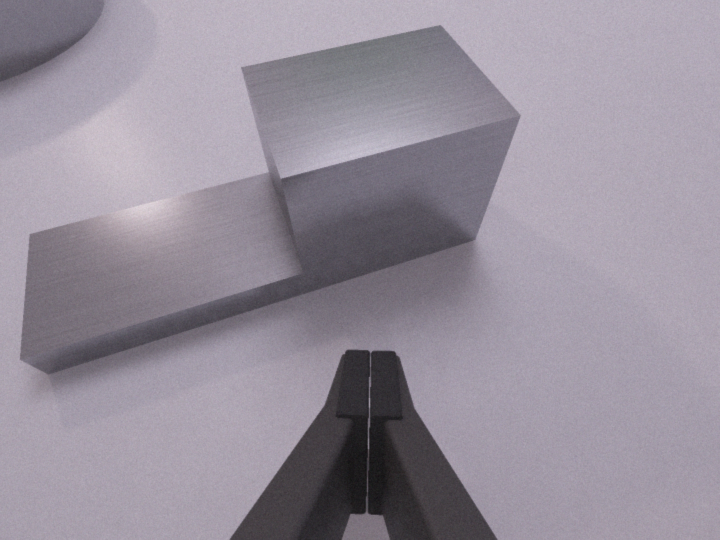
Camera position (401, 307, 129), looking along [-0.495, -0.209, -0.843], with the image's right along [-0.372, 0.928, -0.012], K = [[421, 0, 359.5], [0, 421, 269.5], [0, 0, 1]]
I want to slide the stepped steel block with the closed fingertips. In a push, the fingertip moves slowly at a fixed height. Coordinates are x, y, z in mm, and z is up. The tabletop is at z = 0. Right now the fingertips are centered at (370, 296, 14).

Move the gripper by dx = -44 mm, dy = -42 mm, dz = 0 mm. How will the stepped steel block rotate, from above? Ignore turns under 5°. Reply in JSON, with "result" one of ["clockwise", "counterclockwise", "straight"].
{"result": "clockwise"}

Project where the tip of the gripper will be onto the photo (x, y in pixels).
(302, 229)

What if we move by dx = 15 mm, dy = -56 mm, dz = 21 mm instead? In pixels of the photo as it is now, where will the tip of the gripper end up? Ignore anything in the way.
(132, 338)
